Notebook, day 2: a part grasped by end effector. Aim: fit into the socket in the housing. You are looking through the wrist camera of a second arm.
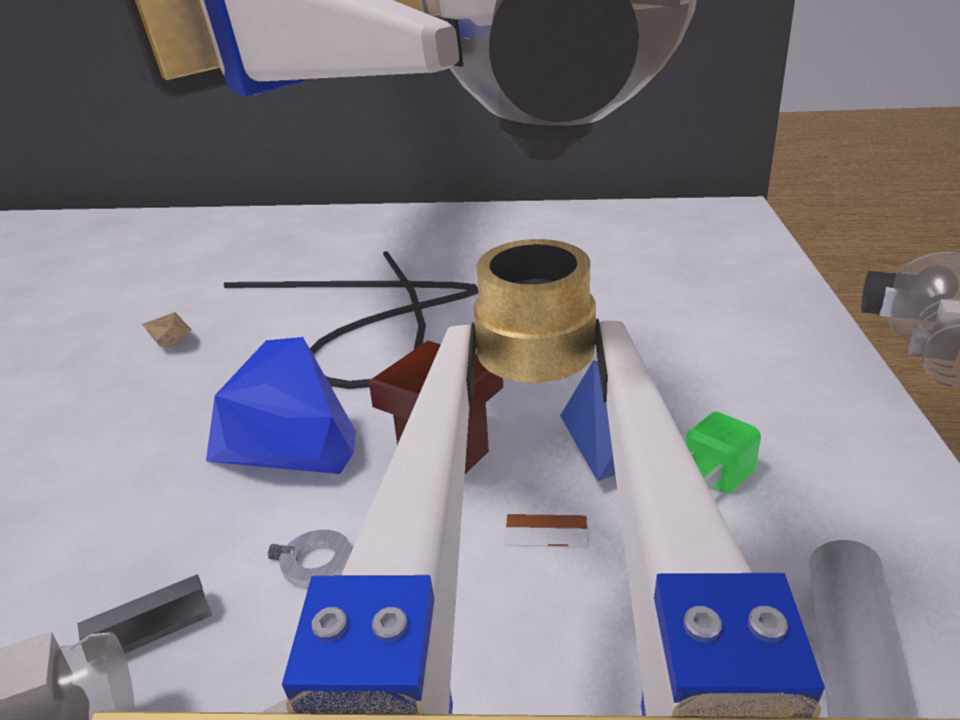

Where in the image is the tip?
[542, 153]
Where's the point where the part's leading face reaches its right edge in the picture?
[563, 154]
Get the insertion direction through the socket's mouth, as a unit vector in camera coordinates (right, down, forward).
[0.07, 0.82, 0.56]
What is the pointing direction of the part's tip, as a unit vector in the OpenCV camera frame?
[-0.03, 0.82, 0.56]
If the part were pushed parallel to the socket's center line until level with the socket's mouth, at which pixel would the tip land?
[544, 259]
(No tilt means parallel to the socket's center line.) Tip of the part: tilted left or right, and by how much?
Left by 6°
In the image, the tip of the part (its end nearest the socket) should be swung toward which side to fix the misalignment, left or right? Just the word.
right
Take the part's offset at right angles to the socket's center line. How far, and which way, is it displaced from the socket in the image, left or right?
3 mm right
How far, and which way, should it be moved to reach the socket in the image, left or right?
3 mm left
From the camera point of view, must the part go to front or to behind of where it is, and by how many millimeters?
To front, 2 mm
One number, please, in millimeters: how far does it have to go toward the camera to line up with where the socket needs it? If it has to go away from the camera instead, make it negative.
+2 mm
